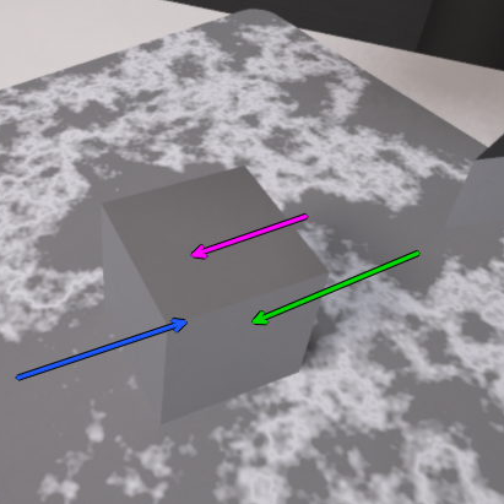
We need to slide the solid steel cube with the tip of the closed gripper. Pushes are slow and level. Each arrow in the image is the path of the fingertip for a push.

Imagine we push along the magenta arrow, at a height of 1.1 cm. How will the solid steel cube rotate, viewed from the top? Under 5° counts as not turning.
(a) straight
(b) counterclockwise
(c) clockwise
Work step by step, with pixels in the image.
The push goes from (305, 216) to (194, 254).
In the image, it goes mostly left.
The center of mass is at (203, 291). Projected to the push's height, it's at (201, 312).
The push's line passes above the center of mass.
Pushing left, above the center of mass, turns it counterclockwise.
Answer: b
